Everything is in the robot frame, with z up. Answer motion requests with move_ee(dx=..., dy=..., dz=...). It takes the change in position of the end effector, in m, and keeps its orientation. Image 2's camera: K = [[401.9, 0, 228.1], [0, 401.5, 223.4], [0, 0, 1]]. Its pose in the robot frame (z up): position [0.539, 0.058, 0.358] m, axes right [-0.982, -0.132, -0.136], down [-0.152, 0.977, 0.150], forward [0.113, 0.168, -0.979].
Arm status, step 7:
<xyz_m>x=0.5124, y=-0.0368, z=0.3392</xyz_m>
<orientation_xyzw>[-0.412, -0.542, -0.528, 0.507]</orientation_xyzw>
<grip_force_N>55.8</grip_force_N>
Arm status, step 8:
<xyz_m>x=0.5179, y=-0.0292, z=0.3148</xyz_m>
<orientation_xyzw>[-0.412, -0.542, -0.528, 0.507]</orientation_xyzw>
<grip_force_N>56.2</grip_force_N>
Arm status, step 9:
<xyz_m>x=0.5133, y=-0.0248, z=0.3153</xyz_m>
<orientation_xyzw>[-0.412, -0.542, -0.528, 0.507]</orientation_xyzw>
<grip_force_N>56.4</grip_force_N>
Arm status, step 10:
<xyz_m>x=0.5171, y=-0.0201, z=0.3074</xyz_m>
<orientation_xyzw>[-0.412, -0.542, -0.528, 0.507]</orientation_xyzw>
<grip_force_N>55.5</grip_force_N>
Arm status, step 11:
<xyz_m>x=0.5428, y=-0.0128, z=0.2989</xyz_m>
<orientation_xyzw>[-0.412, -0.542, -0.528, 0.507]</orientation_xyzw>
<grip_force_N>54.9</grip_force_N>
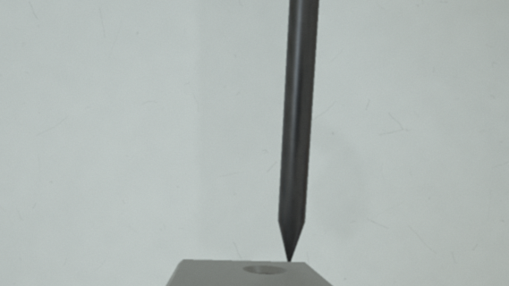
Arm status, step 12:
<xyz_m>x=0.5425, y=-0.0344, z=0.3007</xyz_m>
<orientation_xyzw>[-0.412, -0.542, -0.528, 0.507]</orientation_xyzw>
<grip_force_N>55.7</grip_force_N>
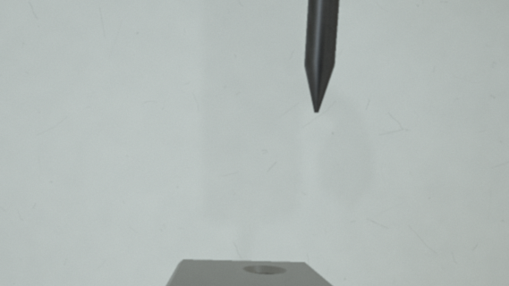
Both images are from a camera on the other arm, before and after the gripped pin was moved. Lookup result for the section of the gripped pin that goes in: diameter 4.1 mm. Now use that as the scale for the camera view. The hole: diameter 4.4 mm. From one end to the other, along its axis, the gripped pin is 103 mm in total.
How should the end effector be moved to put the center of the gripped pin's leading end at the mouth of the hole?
move_ee(dx=0.0037, dy=0.0222, dz=0.0027)

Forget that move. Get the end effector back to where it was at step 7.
move_ee(dx=-0.0301, dy=-0.0024, dz=0.0385)
